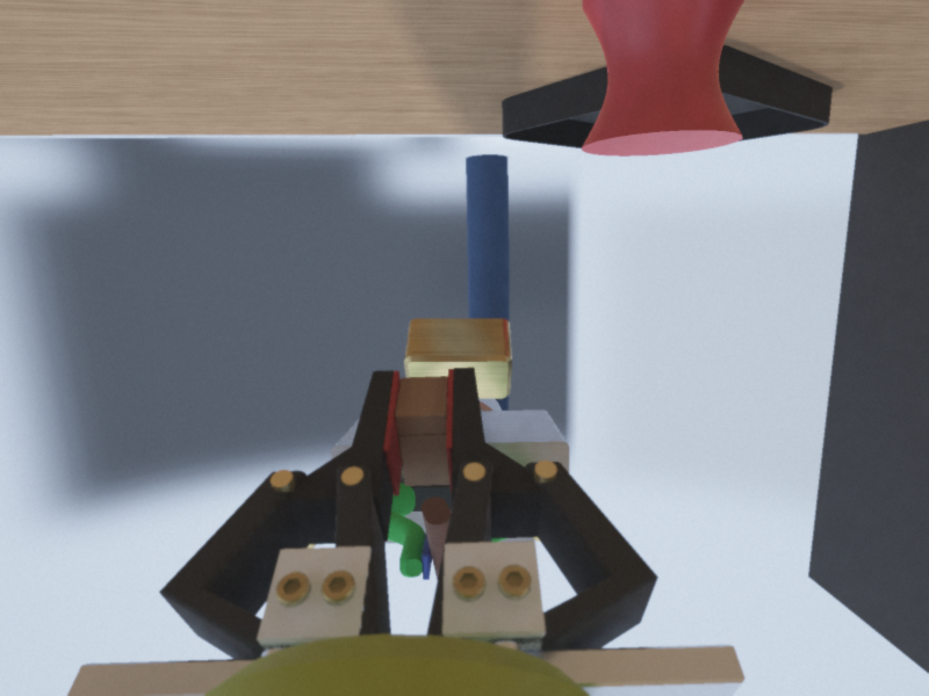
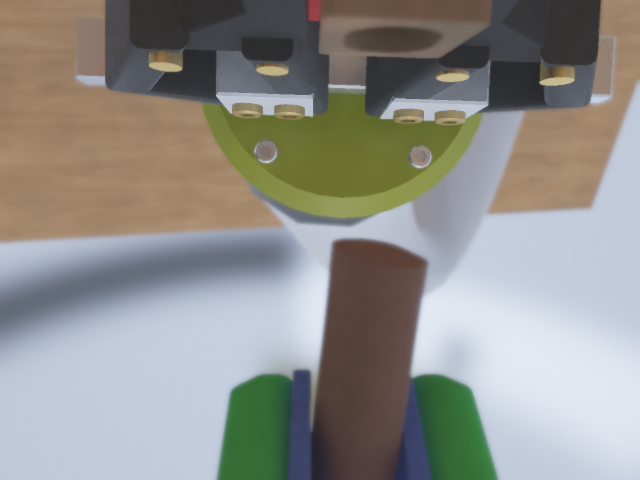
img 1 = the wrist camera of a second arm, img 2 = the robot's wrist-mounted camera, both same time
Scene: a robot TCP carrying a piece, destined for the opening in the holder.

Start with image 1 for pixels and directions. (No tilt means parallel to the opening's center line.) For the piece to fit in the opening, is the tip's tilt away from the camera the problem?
Yes
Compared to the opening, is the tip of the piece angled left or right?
Left.
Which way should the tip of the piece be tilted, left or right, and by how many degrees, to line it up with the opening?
Right, 3.6 degrees
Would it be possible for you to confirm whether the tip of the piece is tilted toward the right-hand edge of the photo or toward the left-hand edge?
It is tilted toward the left-hand edge.
